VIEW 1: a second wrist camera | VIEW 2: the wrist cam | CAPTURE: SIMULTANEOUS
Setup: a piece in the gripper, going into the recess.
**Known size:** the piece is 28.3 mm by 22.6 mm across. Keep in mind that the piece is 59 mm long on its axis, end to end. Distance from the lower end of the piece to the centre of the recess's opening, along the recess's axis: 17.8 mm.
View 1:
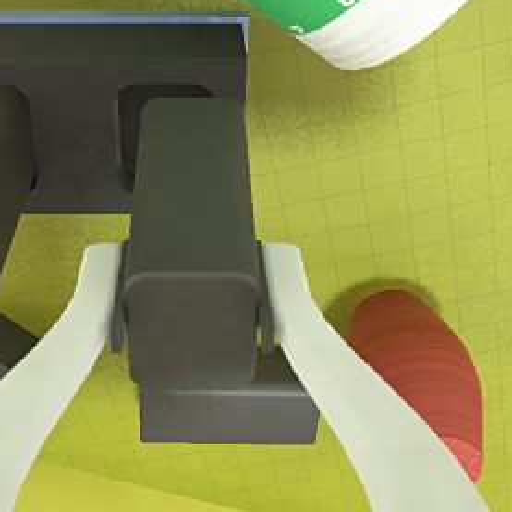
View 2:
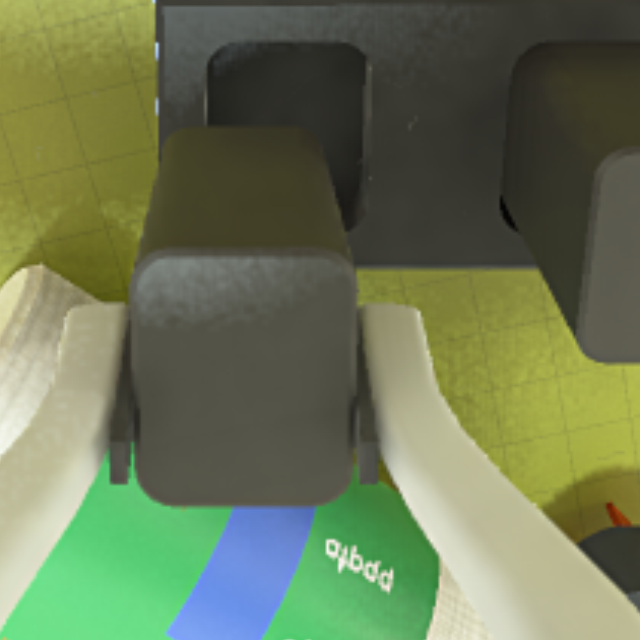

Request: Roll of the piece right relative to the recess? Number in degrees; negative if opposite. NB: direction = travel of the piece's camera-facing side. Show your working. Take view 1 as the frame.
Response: Across its leading end, its midline runs from [146, 151] to [239, 151]
Matched to the recess, that would run from [146, 151] to [239, 151]
So it's rolled about 0°
=> 0
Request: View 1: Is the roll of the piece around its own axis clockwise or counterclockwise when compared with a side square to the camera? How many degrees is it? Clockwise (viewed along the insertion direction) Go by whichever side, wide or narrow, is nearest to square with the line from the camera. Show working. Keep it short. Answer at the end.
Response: Across its leading end, its midline runs from [146, 151] to [239, 151]
Square to the camera, that would run from [146, 151] to [239, 151]
So it's rolled about 0°
=> 0°
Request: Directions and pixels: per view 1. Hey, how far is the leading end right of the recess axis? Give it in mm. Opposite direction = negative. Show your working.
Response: Leading end at [193, 151], recess at [165, 142]
Gap along the axis ≈ 17.8 mm
Pushed straight in, it lands at [193, 118]
Its miss has a component of 26.5 px right
Scale that way ≈ 4.04 px/mm
Offset = 26.5 / 4.04 = 6.6 mm
=> 6.6
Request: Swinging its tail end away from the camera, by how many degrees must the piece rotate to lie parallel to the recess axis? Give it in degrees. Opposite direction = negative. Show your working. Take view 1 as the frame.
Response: If it were straight, the piece would be seen about 27° from end-on
It's seen about 32° from end-on
Its tail end leans 32 - 27 = 5° away from the camera, so its leading end points toward the camera
=> -5
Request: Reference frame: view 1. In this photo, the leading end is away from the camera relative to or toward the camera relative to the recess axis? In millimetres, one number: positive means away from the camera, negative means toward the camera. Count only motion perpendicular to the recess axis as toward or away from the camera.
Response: -6.8
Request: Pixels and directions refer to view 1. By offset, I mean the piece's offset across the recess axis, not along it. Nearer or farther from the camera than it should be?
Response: nearer
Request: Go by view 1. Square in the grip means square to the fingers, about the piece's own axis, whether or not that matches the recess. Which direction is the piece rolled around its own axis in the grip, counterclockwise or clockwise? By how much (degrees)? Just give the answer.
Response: 0°
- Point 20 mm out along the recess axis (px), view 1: [163, 181]
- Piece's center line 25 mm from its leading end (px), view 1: [192, 217]
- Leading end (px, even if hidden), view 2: [242, 224]
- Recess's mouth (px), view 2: [287, 141]
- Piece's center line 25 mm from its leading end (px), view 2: [243, 279]
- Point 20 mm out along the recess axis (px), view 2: [291, 185]
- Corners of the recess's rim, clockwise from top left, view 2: [203, 41], [374, 41], [366, 236], [205, 236]
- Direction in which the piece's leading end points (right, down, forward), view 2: [0.00, -0.33, 0.94]
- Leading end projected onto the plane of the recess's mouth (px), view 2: [242, 182]
